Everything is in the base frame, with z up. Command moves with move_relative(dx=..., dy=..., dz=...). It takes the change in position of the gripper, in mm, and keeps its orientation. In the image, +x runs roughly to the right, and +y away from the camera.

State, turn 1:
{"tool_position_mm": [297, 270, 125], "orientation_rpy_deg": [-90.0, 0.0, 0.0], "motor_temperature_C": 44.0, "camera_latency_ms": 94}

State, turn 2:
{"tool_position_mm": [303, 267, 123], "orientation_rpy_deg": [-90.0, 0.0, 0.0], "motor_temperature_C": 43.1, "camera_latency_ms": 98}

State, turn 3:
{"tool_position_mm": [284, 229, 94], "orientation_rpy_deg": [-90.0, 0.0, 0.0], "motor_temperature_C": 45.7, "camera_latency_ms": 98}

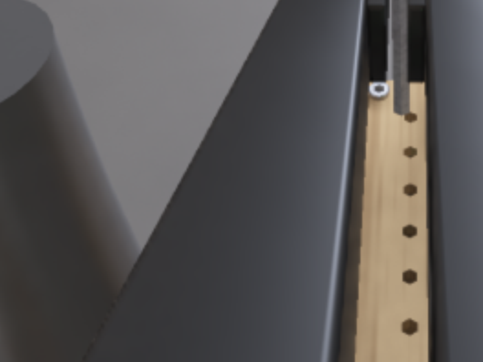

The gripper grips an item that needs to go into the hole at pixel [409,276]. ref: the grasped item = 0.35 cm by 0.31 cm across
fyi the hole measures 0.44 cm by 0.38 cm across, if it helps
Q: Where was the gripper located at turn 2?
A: [303, 267, 123]
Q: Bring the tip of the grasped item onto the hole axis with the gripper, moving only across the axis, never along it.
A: move_relative(dx=1, dy=7, dz=0)
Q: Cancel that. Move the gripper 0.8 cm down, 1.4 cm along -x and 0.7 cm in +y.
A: move_relative(dx=-14, dy=7, dz=-8)
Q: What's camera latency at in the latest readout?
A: 98 ms
